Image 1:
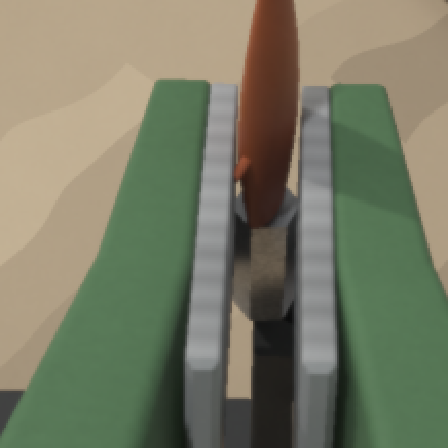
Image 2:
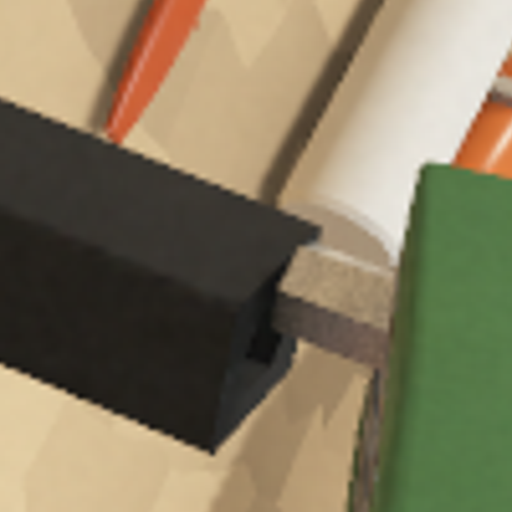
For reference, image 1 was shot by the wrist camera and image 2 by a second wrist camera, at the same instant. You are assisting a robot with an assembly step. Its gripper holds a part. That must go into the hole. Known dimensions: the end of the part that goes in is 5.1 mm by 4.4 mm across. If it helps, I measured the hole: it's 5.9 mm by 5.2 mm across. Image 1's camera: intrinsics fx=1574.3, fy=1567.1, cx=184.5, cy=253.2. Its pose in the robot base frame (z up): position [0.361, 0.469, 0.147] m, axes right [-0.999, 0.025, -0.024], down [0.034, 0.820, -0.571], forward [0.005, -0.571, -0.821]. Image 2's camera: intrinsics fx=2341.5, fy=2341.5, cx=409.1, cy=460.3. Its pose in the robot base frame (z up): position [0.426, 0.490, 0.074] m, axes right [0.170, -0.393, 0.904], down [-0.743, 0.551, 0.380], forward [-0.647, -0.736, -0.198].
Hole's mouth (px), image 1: [311, 303]
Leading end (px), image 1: [263, 299]
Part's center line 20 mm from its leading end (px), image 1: [268, 133]
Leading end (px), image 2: [292, 285]
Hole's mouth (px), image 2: [266, 339]
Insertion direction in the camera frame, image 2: [-0.90, -0.38, 0.20]
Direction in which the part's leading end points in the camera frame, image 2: [-0.92, -0.36, 0.17]
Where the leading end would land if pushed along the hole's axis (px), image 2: [277, 279]
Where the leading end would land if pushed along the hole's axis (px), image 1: [263, 304]
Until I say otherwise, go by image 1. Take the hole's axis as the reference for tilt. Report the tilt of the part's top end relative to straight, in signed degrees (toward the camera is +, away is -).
-2°
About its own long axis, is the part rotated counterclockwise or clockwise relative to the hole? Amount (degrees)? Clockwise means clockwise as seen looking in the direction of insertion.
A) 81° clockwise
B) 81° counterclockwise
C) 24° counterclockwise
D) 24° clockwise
D
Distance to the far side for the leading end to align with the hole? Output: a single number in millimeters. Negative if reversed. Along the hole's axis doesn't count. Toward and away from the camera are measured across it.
0.4
